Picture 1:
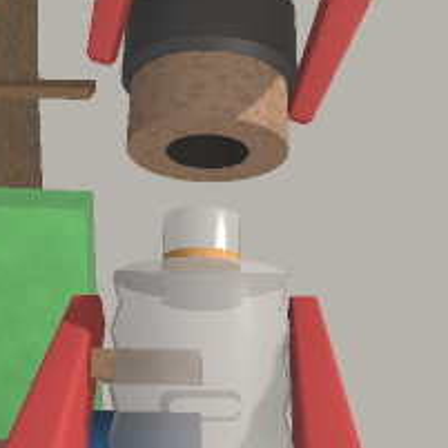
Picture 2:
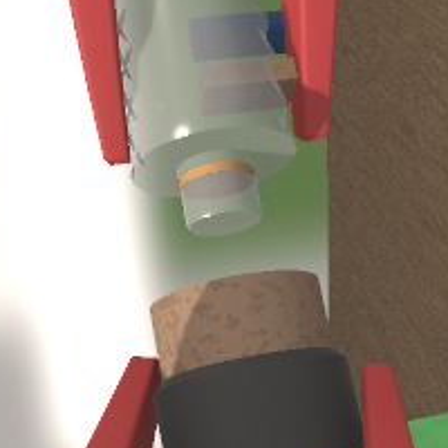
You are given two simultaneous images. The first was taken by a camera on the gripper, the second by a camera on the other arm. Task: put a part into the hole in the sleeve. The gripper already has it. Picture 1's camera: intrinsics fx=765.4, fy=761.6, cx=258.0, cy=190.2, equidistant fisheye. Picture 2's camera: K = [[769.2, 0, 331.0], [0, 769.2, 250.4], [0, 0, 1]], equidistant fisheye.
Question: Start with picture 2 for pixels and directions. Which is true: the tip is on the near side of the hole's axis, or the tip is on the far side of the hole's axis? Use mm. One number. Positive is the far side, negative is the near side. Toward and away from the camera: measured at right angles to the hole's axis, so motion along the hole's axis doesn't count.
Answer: -0.5
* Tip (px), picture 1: (202, 217)
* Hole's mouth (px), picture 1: (207, 152)
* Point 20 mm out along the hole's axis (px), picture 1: (204, 292)
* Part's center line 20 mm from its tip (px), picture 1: (200, 366)
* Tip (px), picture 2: (225, 224)
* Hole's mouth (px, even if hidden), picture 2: (234, 296)
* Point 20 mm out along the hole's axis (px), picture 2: (209, 157)
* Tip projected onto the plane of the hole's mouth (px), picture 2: (238, 294)
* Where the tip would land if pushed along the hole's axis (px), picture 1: (204, 150)
